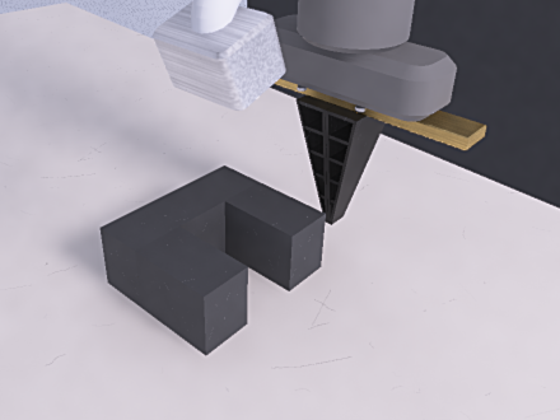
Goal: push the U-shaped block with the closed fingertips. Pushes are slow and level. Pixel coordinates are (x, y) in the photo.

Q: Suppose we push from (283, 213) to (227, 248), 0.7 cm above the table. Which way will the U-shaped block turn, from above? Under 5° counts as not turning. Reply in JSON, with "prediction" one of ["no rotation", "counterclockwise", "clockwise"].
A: {"prediction": "no rotation"}
